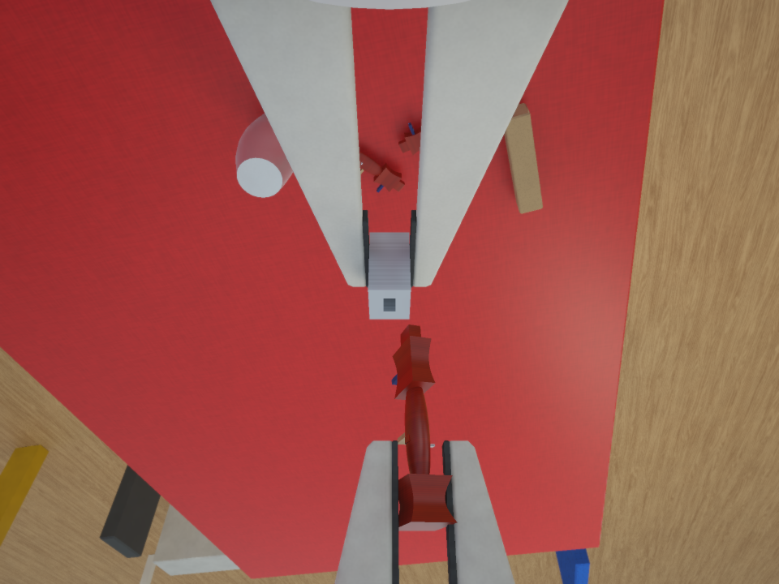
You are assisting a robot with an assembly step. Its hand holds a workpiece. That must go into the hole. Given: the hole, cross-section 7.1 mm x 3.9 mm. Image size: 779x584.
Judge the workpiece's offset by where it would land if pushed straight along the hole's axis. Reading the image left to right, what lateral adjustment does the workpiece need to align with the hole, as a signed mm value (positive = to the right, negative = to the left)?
-6.2 mm
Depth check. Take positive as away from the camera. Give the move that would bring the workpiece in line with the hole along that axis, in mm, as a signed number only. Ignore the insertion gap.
+5.2
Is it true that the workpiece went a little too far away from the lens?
No
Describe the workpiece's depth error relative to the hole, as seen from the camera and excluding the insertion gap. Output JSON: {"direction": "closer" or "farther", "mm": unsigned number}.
{"direction": "closer", "mm": 5.2}
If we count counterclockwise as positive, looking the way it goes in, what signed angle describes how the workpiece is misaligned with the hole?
-19.7°
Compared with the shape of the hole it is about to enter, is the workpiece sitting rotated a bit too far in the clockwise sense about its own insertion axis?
Yes
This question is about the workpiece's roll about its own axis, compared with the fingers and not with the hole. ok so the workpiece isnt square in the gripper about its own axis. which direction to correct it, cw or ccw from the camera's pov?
ccw
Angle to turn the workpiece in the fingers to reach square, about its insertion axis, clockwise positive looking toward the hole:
-19.8°
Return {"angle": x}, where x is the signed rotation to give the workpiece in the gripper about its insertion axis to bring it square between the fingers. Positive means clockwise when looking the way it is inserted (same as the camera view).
{"angle": -19.8}
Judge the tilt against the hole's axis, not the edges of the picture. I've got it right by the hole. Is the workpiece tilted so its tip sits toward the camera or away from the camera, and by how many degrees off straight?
Tip toward the camera, 4.9°
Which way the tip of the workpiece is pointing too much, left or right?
It points too much to the left.
